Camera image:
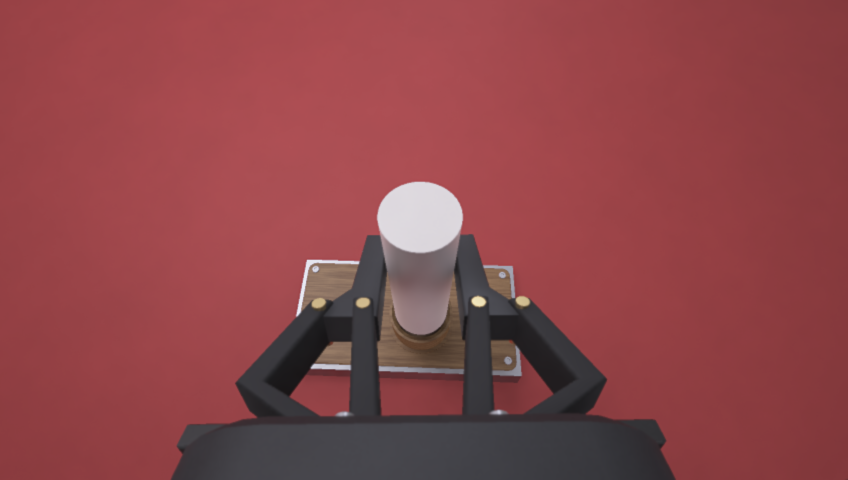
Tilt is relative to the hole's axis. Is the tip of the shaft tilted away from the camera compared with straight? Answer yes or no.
no
